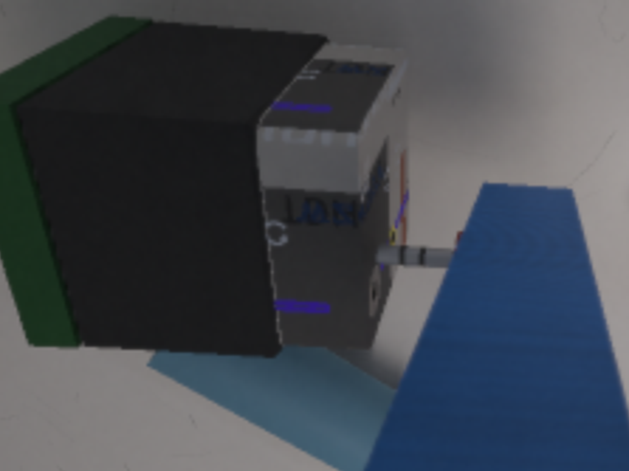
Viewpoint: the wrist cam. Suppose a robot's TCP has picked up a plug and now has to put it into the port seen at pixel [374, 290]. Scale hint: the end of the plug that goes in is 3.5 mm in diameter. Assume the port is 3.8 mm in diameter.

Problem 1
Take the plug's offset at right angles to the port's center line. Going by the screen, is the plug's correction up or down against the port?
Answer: The correction is down on the screen.
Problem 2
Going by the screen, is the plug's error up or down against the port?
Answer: The error is up on the screen.
